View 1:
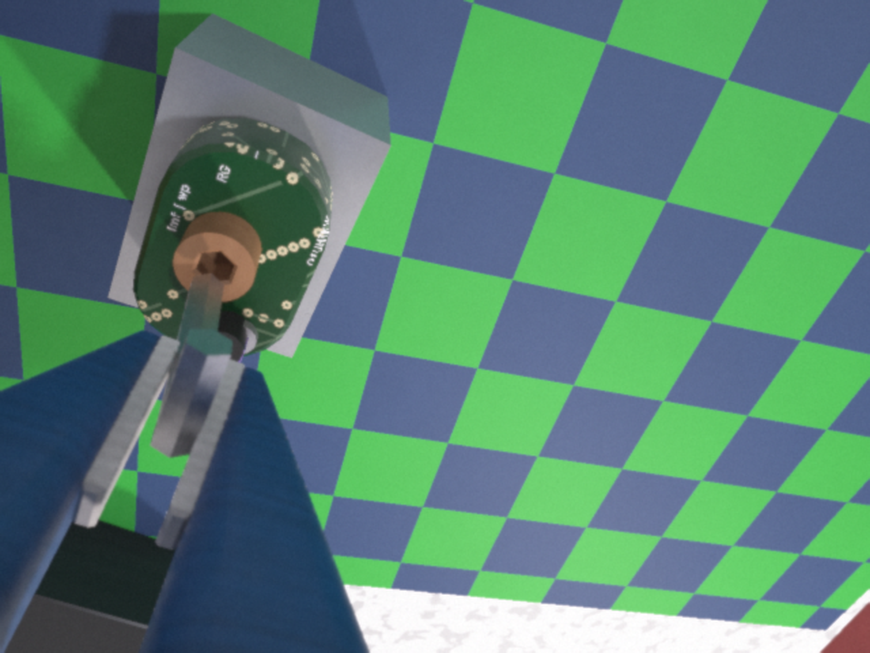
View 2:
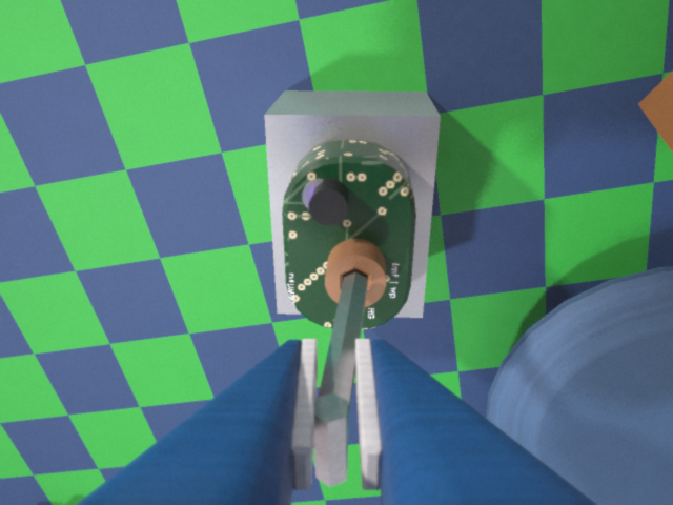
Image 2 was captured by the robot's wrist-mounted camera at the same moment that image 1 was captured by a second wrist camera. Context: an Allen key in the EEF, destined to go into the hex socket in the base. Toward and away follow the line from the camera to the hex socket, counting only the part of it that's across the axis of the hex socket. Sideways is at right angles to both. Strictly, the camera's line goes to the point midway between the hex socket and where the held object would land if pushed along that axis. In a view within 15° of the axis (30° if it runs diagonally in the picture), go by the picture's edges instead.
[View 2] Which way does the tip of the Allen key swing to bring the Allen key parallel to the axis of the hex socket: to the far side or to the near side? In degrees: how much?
6° to the far side
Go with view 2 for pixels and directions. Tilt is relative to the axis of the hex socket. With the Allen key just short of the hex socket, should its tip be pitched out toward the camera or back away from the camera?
Back away from the camera
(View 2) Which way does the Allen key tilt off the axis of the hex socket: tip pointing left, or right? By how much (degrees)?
5° right
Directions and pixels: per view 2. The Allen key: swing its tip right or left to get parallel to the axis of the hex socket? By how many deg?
5° left
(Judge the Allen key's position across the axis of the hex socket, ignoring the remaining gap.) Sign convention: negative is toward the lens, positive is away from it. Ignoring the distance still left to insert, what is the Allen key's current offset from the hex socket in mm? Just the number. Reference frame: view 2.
-1.6
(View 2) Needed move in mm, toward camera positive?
-1.6 mm
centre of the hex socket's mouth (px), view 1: (214,268)
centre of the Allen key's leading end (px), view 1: (206,286)
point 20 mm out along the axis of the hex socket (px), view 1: (182,350)
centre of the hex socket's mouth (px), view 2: (355,282)
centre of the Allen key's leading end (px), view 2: (355,282)
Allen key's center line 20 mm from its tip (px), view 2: (341,361)
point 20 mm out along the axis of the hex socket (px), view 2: (352,348)
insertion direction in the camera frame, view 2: [0.06, -0.45, 0.89]
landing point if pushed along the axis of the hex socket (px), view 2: (356,274)
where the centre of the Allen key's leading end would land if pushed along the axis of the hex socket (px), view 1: (210,276)
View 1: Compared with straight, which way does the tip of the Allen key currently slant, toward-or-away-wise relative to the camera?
Away from the camera
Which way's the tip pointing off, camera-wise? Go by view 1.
Away from the camera.
